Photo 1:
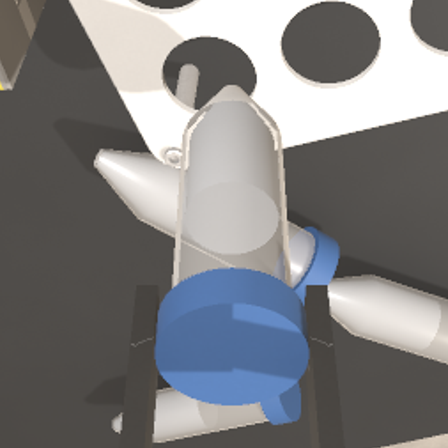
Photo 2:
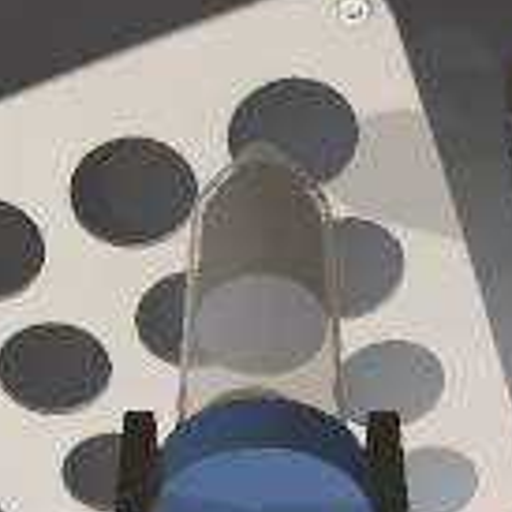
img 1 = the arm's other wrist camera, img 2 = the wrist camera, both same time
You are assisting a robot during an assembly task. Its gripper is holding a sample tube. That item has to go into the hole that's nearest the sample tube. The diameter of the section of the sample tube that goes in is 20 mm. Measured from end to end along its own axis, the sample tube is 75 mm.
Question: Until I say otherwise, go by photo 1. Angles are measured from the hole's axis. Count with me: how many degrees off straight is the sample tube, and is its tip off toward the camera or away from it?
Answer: 5 degrees, away from the camera.
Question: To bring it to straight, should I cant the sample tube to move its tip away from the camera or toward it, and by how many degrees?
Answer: Tip toward the camera, 5°
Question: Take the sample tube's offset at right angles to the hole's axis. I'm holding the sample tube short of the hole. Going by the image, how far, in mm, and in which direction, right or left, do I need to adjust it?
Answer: 5.3 mm, left
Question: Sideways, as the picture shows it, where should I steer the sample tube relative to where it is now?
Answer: Further left
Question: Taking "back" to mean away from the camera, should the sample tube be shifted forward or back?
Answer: back
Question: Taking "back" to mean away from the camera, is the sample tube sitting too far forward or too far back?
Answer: too far forward
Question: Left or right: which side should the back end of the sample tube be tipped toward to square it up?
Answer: Left
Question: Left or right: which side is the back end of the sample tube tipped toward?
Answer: Right
